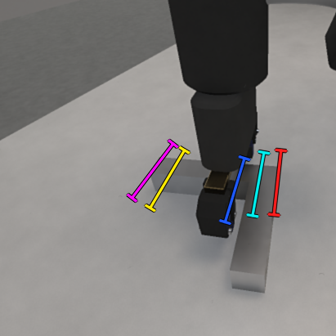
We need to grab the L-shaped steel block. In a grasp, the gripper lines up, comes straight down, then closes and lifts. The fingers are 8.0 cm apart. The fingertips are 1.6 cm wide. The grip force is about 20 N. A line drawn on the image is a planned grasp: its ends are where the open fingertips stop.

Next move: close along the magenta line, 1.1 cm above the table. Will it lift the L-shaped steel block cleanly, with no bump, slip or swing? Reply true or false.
false
